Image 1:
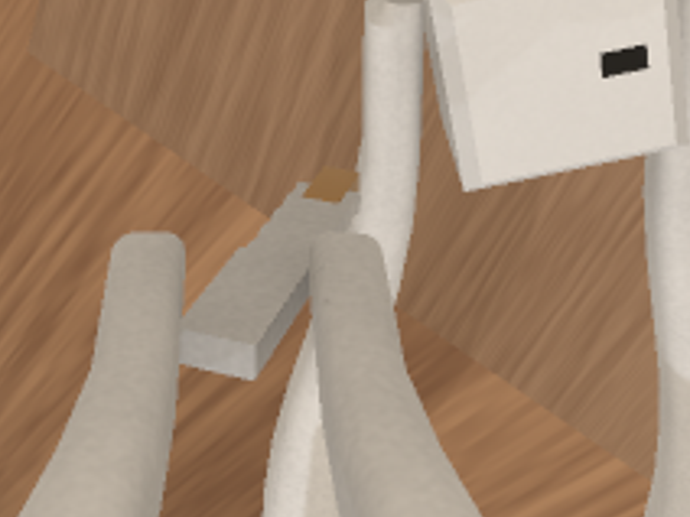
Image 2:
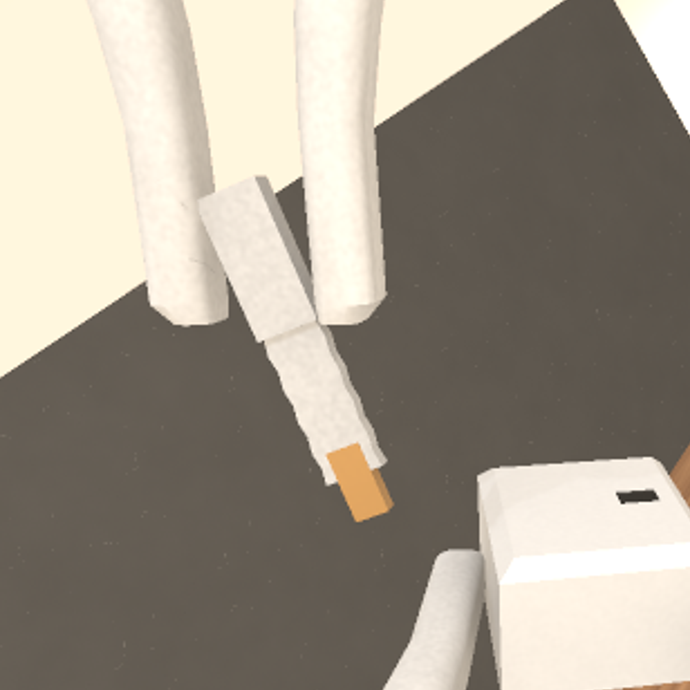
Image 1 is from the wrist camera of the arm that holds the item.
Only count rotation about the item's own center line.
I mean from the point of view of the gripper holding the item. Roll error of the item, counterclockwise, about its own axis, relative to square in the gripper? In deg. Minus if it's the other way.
-2
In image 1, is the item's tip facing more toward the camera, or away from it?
away
